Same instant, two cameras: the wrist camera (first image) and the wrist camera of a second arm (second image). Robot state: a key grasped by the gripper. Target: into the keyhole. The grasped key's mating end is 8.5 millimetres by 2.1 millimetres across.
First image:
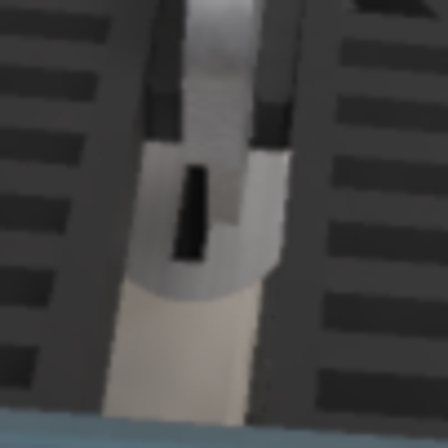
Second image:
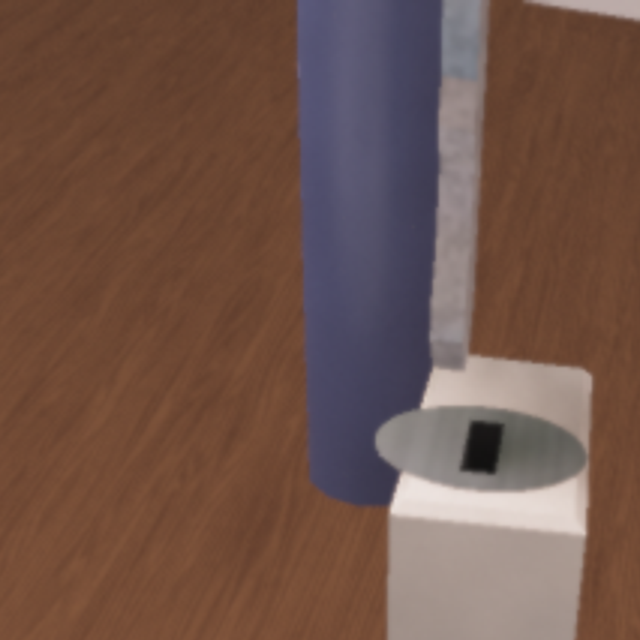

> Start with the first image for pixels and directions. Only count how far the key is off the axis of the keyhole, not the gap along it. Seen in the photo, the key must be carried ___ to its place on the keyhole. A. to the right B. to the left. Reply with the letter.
B

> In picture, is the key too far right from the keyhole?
Yes

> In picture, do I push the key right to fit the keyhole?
No
